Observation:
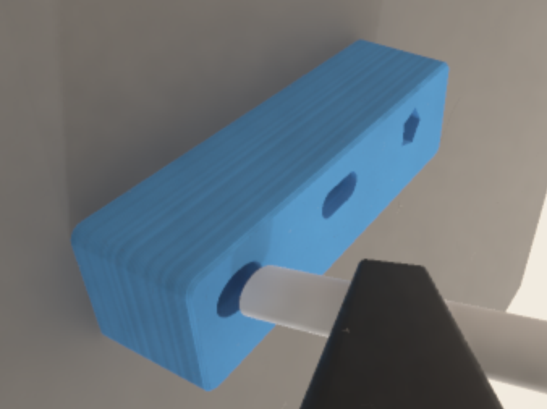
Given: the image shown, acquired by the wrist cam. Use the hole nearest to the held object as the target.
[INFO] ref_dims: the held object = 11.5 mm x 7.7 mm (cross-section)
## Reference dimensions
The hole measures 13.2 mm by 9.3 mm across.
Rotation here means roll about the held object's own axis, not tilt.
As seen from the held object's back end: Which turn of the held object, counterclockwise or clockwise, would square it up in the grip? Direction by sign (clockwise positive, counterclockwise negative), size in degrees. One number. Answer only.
17
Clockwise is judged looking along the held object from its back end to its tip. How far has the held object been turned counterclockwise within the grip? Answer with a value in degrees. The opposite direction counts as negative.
17
